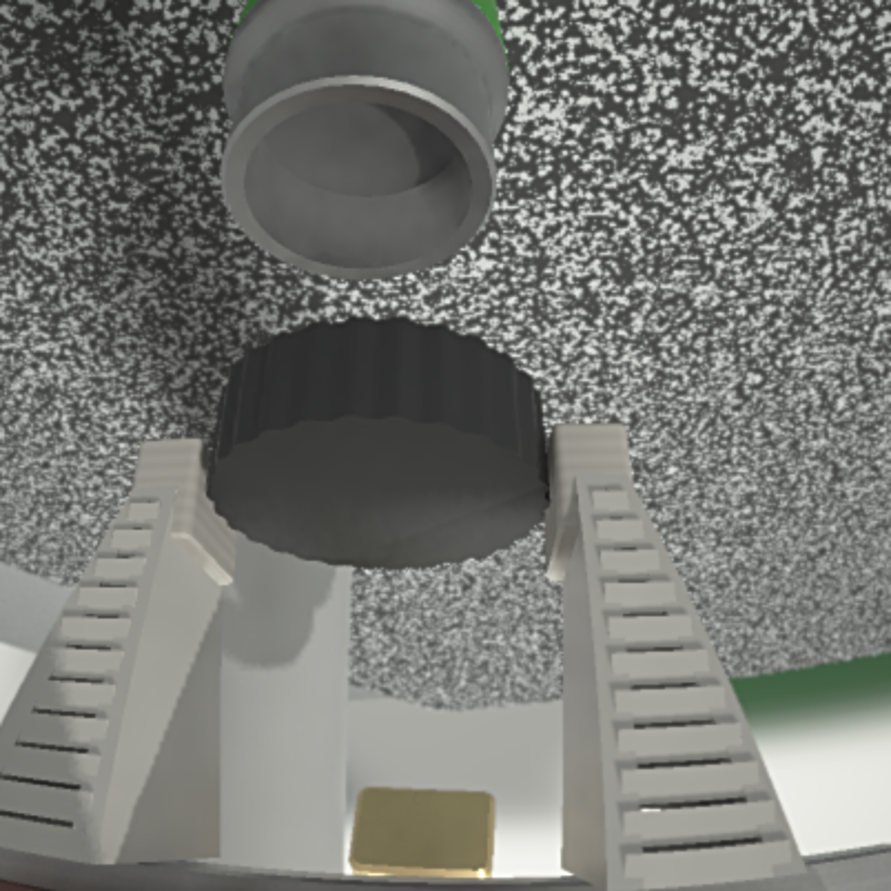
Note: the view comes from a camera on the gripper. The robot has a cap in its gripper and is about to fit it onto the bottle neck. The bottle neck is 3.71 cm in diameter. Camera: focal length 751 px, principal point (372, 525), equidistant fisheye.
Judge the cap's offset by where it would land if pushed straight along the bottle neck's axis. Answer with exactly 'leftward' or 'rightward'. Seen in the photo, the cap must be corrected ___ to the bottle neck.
leftward
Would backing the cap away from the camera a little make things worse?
Yes
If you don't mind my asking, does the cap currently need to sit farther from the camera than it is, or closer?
closer
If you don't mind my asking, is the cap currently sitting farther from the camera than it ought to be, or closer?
farther
